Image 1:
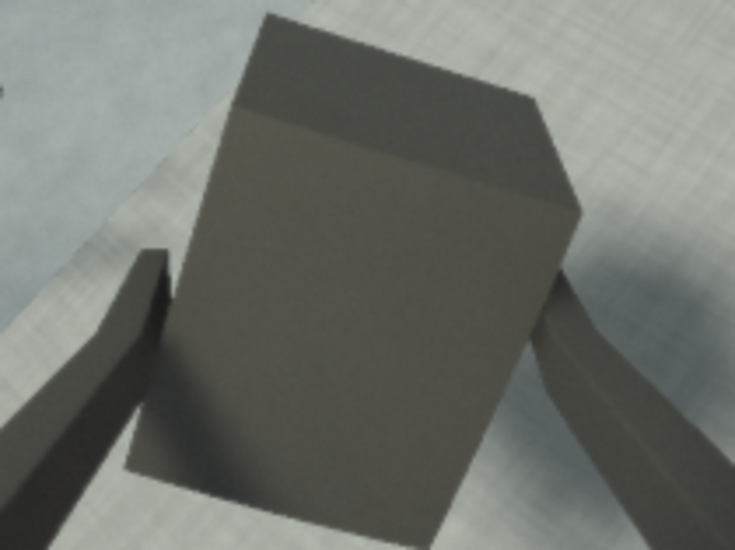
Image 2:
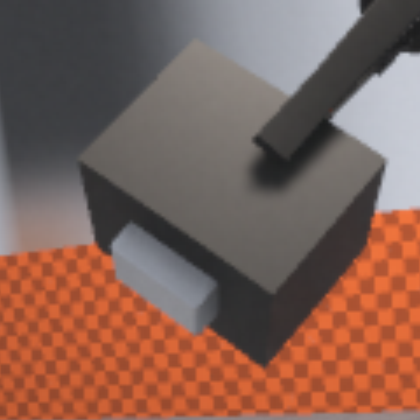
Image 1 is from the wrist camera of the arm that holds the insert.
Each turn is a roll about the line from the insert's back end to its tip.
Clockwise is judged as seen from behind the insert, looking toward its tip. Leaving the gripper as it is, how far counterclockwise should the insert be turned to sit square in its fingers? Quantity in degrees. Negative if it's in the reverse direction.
18
